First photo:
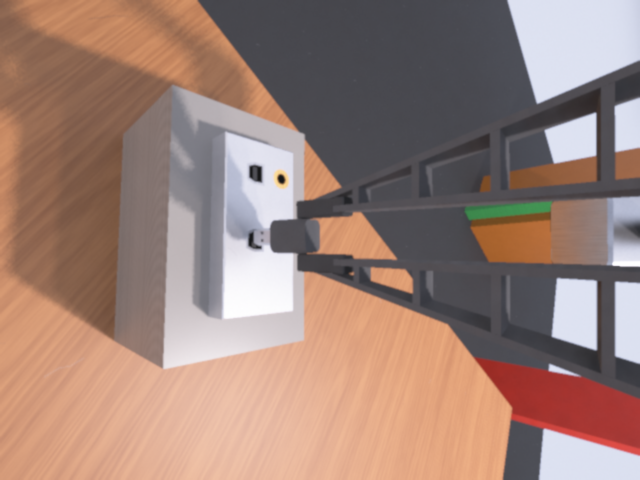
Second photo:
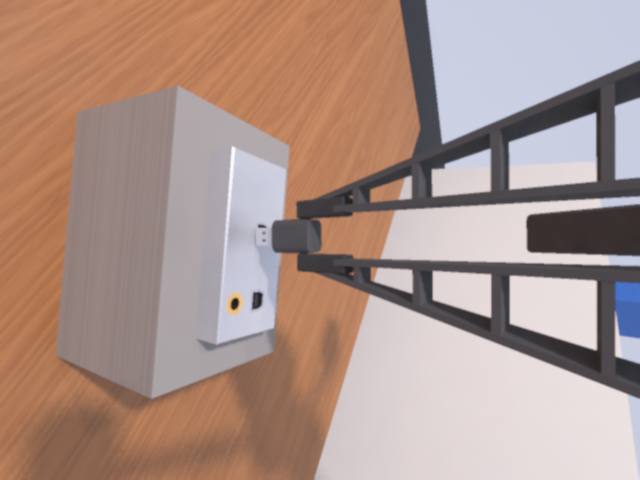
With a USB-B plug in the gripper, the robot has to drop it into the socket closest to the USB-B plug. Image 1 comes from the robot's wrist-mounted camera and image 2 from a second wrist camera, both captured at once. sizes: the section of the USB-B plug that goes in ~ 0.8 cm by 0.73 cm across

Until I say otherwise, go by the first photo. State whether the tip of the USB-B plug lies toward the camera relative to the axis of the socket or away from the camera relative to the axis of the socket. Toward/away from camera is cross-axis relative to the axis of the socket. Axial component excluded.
away

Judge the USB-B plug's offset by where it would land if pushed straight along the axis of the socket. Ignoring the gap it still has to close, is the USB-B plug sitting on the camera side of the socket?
No

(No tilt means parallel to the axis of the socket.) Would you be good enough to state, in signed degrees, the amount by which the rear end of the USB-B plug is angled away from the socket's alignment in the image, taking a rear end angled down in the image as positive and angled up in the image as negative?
+4.0°

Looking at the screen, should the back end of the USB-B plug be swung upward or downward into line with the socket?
upward

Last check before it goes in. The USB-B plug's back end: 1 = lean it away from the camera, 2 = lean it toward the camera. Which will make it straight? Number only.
2

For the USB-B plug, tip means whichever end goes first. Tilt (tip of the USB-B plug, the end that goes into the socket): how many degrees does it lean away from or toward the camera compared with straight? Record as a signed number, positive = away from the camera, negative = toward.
-7.7°

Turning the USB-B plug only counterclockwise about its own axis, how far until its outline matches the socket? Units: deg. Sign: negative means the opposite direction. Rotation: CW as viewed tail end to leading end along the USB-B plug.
-4.1

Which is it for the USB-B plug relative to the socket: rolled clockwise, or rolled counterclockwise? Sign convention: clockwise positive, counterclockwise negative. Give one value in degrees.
-4.1

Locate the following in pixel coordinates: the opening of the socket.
(255, 240)

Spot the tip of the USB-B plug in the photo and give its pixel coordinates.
(259, 236)

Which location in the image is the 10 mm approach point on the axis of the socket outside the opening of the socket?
(267, 239)

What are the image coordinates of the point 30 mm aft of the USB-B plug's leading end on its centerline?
(308, 236)

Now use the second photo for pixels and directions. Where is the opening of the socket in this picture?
(262, 233)

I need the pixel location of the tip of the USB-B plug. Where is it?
(261, 236)

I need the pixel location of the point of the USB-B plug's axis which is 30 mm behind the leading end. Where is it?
(310, 236)

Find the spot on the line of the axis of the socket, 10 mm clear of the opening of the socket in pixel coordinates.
(279, 234)

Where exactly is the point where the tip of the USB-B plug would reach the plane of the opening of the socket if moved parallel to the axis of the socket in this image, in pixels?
(259, 236)

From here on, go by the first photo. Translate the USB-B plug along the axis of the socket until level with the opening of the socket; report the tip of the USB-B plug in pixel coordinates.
(258, 237)

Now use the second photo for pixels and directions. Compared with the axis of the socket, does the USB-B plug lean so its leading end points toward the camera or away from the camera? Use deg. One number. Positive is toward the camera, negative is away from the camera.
-8.1

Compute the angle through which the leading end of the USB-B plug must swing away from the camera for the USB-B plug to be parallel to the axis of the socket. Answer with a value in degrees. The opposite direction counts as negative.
-8.1
